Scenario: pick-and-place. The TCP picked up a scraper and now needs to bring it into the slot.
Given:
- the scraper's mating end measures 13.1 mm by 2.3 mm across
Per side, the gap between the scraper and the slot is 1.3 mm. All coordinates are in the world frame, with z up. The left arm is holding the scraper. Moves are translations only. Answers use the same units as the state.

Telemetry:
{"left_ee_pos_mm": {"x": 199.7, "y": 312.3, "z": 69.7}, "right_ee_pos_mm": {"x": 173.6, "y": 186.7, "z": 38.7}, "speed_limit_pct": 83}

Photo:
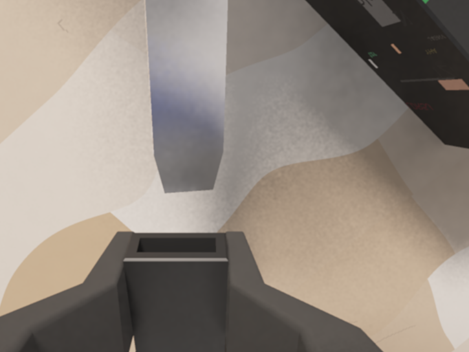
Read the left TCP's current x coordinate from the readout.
199.7

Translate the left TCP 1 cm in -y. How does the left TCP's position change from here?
{"x": 0.0, "y": -10.0, "z": 0.0}
